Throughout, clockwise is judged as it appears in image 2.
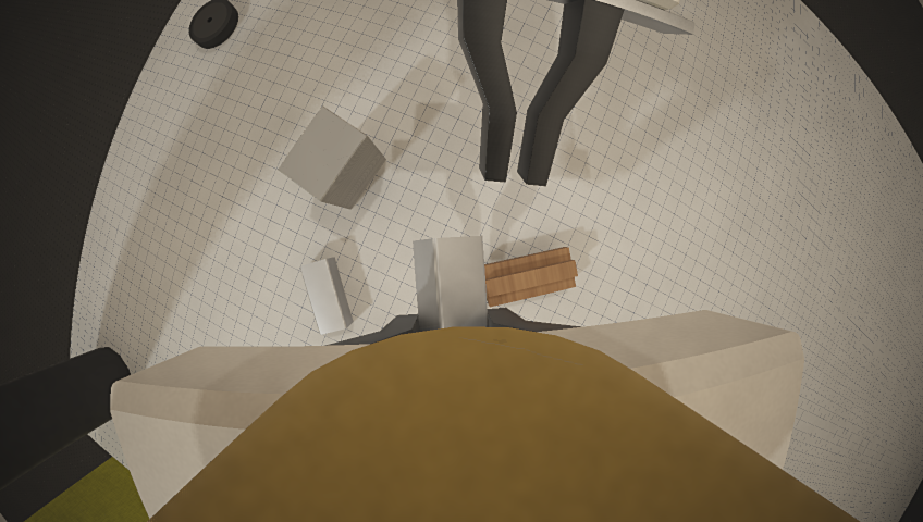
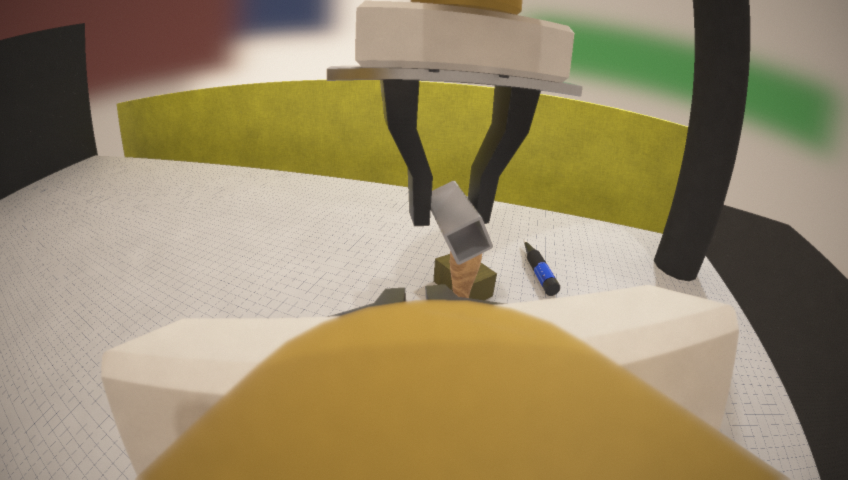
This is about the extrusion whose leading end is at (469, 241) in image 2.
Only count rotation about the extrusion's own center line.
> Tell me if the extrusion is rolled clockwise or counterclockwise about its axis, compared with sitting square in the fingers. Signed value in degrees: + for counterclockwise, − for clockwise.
+28
